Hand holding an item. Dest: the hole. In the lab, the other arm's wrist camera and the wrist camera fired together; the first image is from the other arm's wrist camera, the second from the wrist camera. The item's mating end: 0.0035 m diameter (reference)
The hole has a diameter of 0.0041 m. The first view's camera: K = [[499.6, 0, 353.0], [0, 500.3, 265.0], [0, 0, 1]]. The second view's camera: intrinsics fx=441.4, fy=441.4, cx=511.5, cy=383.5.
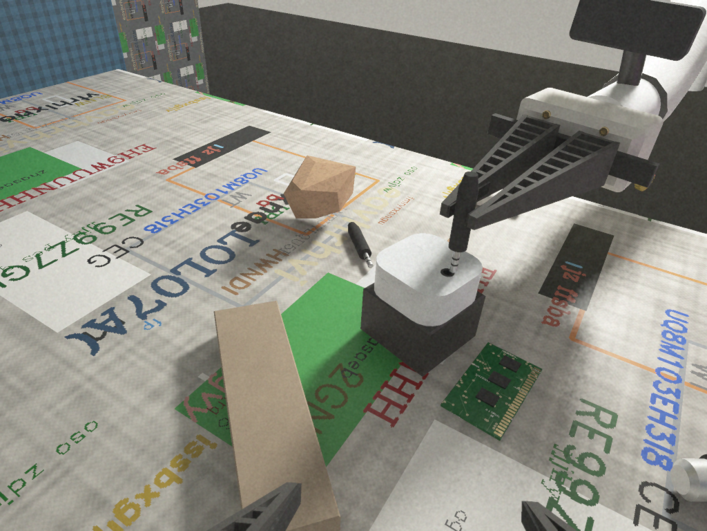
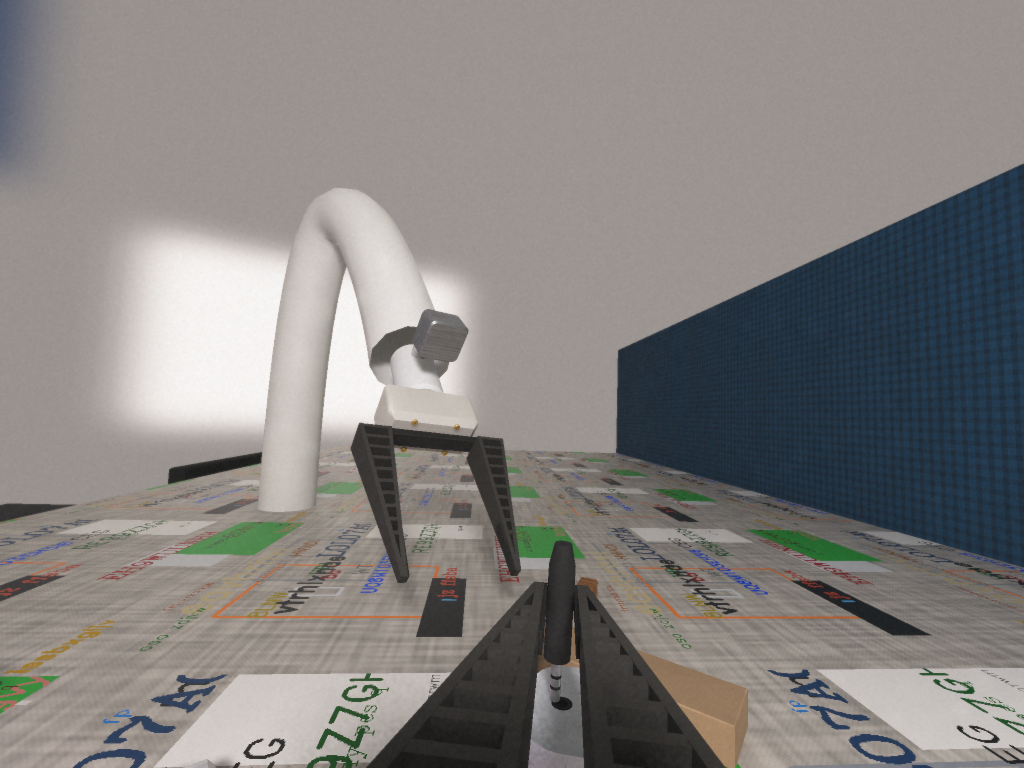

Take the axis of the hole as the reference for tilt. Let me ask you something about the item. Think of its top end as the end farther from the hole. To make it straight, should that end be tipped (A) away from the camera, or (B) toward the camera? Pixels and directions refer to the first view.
B
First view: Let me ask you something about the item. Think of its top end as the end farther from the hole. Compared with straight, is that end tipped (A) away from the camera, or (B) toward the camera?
A
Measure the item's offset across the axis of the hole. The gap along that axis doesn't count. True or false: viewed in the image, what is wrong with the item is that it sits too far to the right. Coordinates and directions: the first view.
True
